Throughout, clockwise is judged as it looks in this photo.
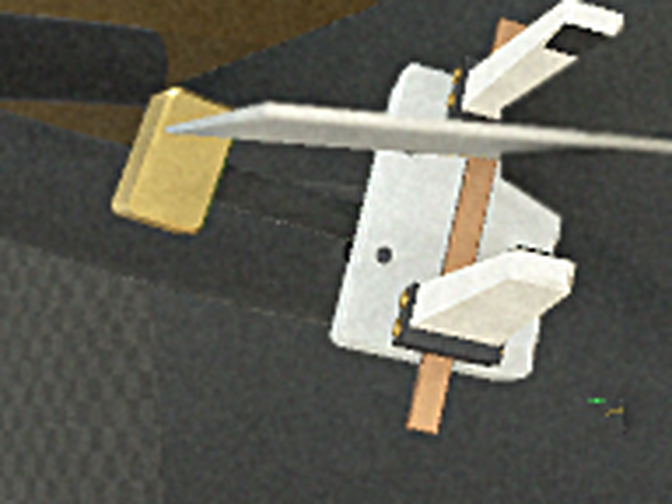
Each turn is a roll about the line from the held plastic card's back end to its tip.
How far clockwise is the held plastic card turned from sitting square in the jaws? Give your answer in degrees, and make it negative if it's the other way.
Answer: 5
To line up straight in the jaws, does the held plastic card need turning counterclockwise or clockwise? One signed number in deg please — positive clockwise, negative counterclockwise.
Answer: -5
